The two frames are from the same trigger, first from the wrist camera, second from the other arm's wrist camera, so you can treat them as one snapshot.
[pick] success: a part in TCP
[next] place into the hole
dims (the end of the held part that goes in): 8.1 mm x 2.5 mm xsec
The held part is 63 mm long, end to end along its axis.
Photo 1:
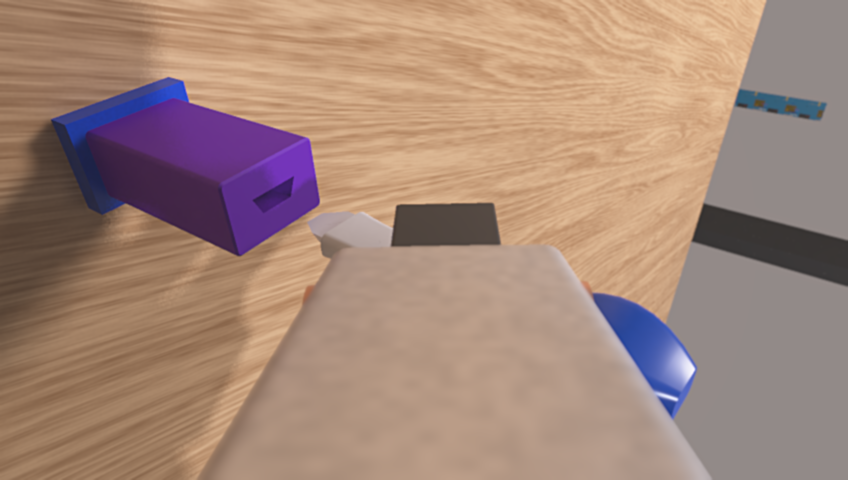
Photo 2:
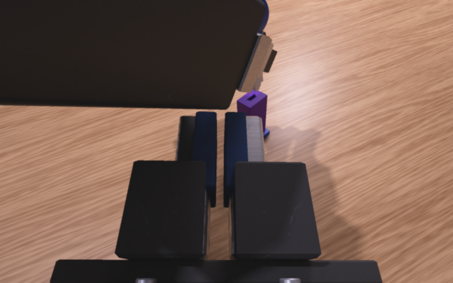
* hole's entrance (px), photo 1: [275, 196]
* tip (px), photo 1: [314, 220]
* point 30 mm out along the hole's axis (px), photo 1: [417, 249]
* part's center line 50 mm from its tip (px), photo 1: [582, 346]
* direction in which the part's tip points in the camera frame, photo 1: [-0.77, -0.34, 0.54]
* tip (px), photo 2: [257, 90]
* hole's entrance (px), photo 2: [252, 97]
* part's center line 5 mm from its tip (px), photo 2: [256, 85]
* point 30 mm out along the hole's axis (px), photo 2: [252, 61]
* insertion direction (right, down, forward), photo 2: [0.08, 0.66, 0.75]
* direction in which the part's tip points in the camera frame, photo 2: [0.12, 0.62, 0.78]
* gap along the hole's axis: 7.1 mm
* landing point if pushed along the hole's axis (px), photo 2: [256, 98]
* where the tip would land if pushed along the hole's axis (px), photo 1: [285, 208]
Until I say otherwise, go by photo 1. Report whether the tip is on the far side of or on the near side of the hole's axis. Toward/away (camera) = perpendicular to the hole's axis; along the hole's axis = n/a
far side
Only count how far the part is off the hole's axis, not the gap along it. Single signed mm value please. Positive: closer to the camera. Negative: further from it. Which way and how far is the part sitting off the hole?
-3.5
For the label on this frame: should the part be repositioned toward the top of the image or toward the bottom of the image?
Top
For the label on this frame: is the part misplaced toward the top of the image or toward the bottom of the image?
Bottom
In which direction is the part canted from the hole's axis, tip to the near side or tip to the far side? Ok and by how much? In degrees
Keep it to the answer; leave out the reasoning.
far side, 3°
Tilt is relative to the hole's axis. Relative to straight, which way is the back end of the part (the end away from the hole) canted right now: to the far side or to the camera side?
Camera side
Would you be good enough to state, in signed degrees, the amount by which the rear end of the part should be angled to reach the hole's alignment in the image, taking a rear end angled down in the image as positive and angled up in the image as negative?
-3°
